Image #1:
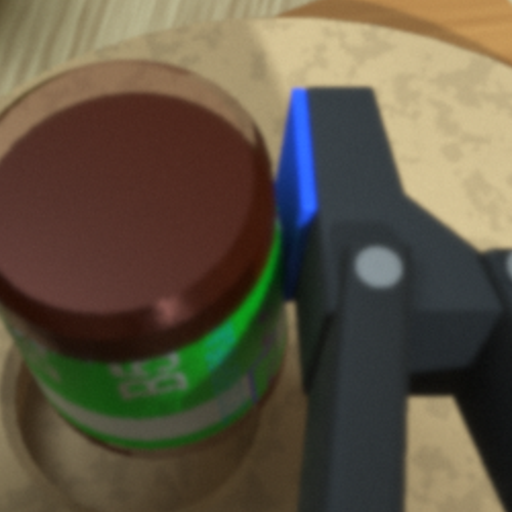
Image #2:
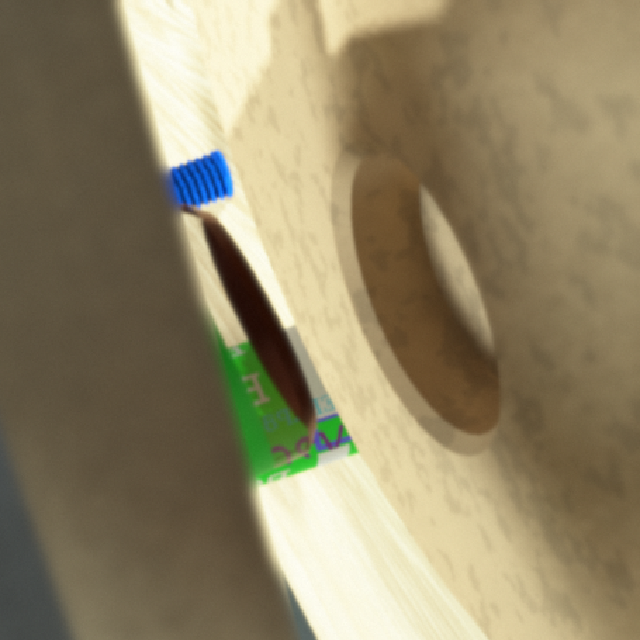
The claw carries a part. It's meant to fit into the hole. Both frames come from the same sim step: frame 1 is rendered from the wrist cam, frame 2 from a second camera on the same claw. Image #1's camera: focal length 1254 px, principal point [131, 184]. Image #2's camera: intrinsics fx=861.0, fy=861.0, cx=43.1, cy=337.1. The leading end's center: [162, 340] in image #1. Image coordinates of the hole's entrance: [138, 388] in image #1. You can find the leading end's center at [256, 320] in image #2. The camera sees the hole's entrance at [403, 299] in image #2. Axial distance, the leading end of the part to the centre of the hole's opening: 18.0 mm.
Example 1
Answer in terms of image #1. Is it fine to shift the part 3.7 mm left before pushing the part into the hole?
Not yet. Swing the part's tail end 6.6 degrees right, pivoting on its leading end. Then make that move, and guide it straight in.
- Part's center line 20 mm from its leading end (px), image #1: [141, 276]
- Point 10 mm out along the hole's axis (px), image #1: [136, 362]
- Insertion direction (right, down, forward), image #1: [0.03, 0.50, 0.87]
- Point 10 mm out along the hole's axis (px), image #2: [325, 326]
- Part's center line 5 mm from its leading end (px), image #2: [219, 338]
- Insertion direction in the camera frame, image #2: [0.94, -0.33, -0.04]
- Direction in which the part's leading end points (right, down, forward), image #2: [0.90, -0.44, -0.07]
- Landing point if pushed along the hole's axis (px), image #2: [396, 271]
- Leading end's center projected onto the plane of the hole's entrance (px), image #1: [163, 388]
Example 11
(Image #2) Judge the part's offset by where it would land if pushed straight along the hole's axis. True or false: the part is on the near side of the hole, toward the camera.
True
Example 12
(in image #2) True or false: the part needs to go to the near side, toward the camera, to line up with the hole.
False
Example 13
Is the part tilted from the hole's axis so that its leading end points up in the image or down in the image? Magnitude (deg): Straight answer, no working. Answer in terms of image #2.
6.2 degrees up
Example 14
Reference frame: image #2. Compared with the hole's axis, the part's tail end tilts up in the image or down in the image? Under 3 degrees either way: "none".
Down
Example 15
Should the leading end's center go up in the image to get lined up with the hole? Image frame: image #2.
No
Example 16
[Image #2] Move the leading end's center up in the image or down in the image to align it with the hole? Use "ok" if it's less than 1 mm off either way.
Down
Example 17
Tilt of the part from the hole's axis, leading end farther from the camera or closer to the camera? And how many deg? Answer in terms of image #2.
2.2 degrees closer
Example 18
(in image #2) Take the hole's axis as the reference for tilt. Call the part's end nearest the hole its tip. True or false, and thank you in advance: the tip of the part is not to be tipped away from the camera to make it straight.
False
